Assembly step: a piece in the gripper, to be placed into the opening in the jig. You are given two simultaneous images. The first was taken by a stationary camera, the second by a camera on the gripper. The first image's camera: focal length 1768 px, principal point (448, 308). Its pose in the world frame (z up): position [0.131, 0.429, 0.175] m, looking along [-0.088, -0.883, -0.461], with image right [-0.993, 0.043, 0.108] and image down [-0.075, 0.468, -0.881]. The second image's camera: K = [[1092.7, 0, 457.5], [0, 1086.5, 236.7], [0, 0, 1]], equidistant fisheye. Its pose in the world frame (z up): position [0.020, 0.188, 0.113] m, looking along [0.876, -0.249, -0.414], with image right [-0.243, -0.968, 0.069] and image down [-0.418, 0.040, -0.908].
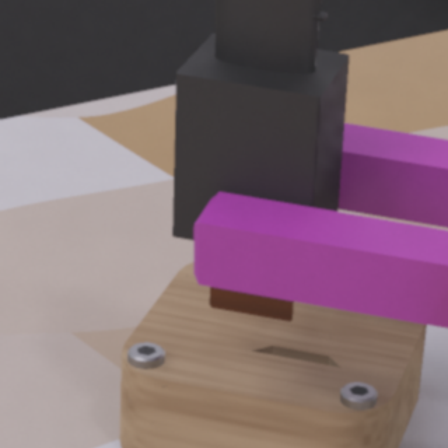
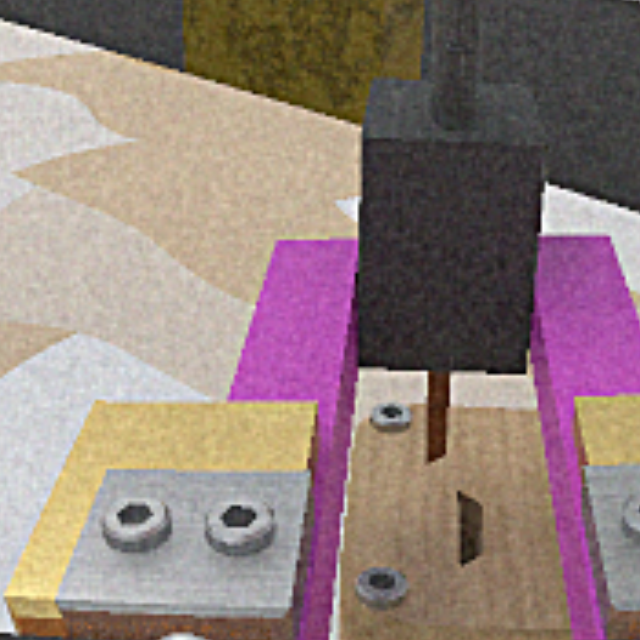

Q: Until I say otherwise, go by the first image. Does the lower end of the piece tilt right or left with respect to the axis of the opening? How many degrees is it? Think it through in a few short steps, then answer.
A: Lower end at (252, 311)
50 mm back along its center line: (266, 40)
If it were straight, that would be at (270, 39)
The difference has a component of 4.0 px left
At about 6.24 px/mm, that's 4.0 / 6.24 = 0.6 mm
Its top leans asin(0.6 / 50) = 1° that way, so its lower end points right
Answer: Right, 1°
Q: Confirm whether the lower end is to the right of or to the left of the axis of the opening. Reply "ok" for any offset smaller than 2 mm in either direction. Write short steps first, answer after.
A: Lower end at (252, 311), opening at (298, 355)
Gap along the axis ≈ 9.9 mm
Pushed straight in, it lands at (249, 361)
Its miss has a component of 48.4 px left
Scale that way ≈ 5.64 px/mm
Offset = 48.4 / 5.64 = 8.6 mm
Answer: Left
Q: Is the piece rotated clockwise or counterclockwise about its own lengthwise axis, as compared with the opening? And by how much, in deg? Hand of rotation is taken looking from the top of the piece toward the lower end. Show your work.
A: Across its lower end, its midline runs from (215, 305) to (290, 318)
Matched to the opening, that would run from (215, 305) to (290, 318)
So it's rolled about 0°
Answer: 0°
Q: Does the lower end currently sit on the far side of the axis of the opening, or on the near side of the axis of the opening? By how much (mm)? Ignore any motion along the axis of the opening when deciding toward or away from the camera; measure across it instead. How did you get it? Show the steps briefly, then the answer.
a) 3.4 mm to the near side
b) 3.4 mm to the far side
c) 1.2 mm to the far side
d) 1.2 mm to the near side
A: The first image: lower end at (252, 311), opening at (298, 355)
The second image: lower end at (435, 434), opening at (470, 527)
Let g be the gap along the axis, d the offset away from the first image's camera, and s the offset to the right in the first image
s ≈ -8.6 mm
In the first image it looks 6.9 mm out along the axis: 0.87 g + 0.49 d + 0.01 s = 6.9
In the second image it looks -6.0 mm across the axis (right is positive): 0.95 d + 0.32 s = -6.0
Solving: g = 10.0 mm, d = -3.4 mm
Answer: a
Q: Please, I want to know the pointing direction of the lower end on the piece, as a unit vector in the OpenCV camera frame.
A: [-0.10, 0.87, 0.48]
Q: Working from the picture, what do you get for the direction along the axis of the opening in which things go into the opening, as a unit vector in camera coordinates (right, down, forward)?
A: [-0.11, 0.88, 0.46]
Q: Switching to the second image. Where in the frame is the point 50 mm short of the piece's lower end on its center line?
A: (454, 75)
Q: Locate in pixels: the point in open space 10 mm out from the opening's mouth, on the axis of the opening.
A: (476, 469)
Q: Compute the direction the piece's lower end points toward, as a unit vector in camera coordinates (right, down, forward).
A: [-0.05, 0.91, 0.41]
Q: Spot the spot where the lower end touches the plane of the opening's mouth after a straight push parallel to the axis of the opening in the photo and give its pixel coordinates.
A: (431, 491)
